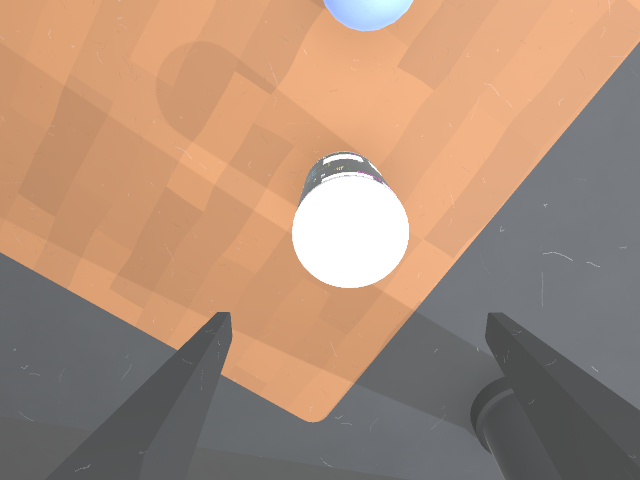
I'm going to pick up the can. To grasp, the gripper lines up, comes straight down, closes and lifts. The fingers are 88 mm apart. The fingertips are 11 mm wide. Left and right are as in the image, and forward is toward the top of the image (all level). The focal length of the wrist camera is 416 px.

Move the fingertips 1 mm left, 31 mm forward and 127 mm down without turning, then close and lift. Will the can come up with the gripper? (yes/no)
no

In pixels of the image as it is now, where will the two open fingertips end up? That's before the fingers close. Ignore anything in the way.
(271, 175) and (415, 174)

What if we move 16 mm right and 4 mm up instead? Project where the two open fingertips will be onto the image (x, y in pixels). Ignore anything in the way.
(274, 331) and (538, 332)

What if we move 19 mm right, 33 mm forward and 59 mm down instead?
(296, 195) and (491, 194)
